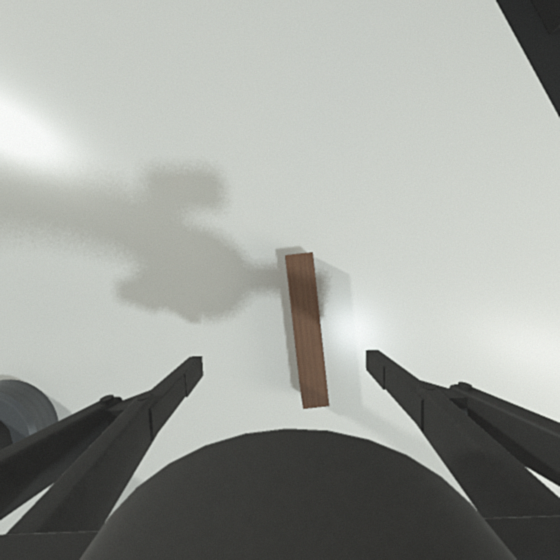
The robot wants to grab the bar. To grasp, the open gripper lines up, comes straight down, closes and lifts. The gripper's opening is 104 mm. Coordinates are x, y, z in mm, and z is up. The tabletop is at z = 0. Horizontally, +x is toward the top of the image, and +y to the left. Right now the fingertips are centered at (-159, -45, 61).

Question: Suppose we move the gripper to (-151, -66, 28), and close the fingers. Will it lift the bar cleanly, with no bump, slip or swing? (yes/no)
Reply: no

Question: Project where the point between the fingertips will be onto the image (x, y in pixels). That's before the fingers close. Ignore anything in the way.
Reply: (308, 334)

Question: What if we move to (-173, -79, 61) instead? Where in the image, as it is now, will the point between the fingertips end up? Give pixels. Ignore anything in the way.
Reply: (336, 383)

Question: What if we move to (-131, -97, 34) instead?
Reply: (350, 310)
